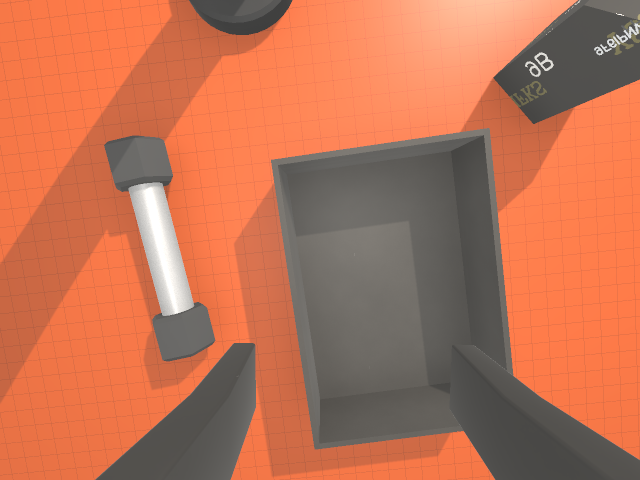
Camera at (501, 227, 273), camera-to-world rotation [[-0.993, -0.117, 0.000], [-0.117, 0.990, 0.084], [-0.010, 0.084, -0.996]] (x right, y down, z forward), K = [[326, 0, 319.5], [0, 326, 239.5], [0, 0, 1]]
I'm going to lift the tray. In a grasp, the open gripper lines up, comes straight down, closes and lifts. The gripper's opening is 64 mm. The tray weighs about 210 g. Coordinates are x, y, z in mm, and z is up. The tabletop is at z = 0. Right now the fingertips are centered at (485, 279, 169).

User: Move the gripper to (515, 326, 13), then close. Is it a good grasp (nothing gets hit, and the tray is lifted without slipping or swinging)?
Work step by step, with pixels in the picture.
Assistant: Open fingertips: (252, 331) and (330, 331)
Their height above the table: 13 mm
Way in: clear.
The fingers overlap it by 44 mm from their tips.
Width at the pads: 5 mm
Once gripped, the pads press on it head-on.
Weight: about 210 g
Center of mass: (387, 283), 76 mm horizontally from the middle of where it's gripped
The pads can hold that.
Answer: Yes.
